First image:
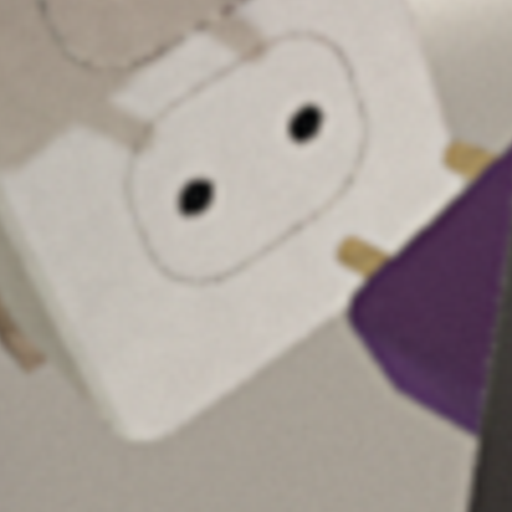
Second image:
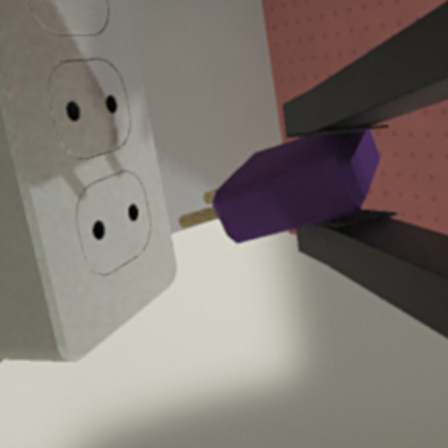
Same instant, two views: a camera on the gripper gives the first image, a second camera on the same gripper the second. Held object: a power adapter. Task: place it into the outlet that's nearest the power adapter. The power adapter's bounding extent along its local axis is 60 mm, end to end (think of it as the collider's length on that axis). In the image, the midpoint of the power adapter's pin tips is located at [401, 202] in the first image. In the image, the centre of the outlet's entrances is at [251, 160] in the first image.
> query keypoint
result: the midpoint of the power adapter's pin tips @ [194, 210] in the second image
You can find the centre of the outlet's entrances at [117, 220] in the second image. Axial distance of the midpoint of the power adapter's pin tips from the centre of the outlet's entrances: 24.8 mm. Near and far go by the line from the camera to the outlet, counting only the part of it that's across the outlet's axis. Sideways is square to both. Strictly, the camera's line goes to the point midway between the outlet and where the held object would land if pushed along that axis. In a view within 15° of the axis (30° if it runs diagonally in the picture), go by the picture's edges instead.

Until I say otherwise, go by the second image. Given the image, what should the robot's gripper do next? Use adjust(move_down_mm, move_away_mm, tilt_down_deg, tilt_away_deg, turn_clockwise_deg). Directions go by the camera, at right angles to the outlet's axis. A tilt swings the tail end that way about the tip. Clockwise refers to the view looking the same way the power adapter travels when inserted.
adjust(2.2, -7.2, 11, 3, 8)

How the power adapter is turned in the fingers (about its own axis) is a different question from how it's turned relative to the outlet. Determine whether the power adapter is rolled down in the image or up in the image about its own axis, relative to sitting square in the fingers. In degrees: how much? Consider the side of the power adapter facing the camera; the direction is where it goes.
Down, 16 degrees
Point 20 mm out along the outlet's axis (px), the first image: [335, 220]
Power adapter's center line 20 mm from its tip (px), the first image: [493, 242]
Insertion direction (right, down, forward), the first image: [-0.67, -0.29, 0.68]
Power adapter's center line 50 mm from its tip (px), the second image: [334, 169]
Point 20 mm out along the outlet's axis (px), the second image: [170, 218]
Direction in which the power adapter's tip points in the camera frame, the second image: [-0.90, 0.27, 0.33]
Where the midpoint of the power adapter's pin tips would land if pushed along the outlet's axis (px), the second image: [130, 213]
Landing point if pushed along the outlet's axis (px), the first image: [294, 130]
